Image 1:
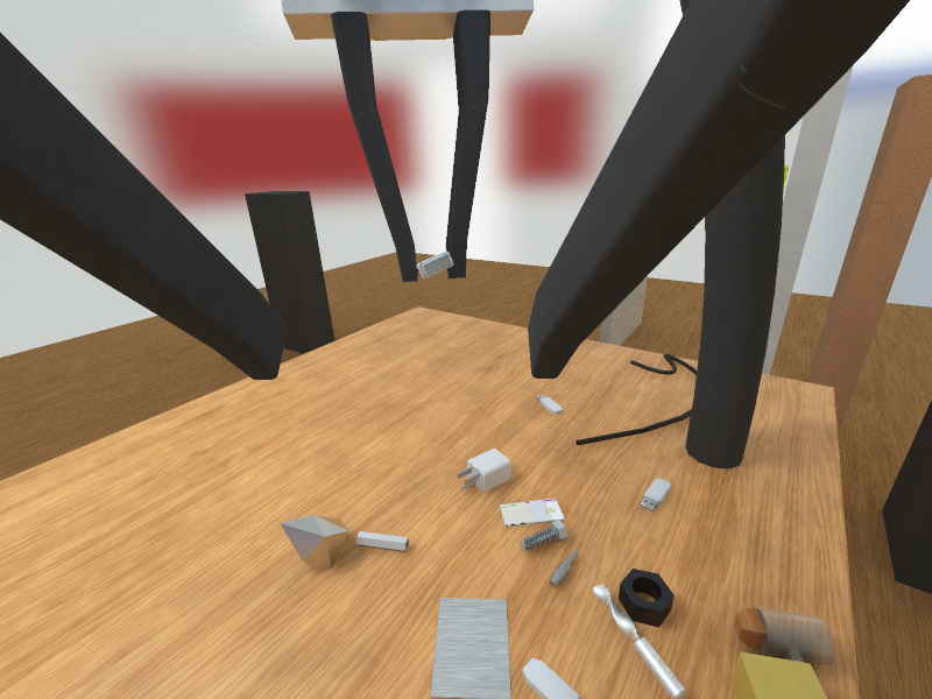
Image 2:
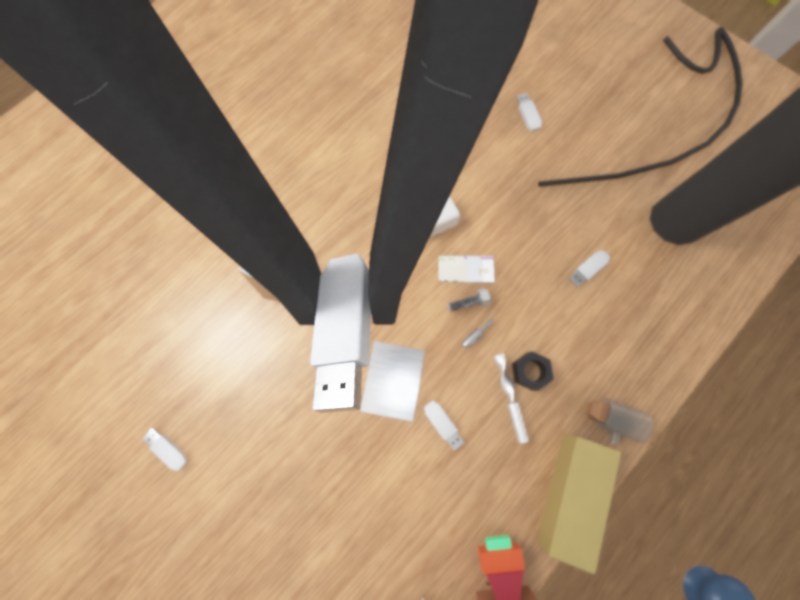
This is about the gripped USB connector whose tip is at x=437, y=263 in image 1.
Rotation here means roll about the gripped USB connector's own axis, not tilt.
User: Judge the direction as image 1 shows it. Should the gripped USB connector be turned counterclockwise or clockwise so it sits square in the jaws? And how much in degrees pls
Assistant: 20° clockwise
